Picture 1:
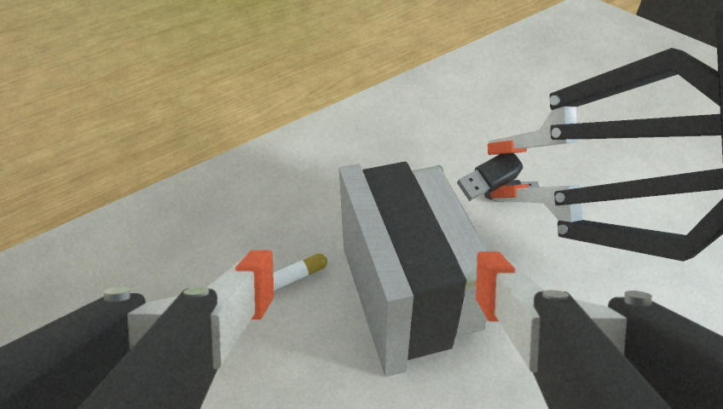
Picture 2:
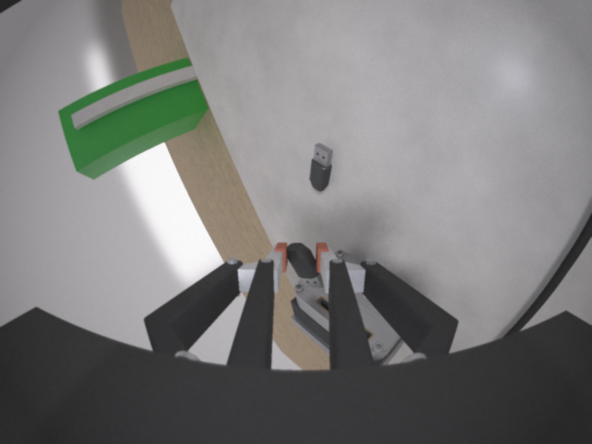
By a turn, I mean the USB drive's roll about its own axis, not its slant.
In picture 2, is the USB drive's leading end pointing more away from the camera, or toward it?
Away
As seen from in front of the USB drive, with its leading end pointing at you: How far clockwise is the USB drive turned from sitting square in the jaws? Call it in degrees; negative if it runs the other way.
-24
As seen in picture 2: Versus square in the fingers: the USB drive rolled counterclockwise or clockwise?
Clockwise
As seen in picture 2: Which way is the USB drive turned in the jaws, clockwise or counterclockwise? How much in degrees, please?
Clockwise, 24°
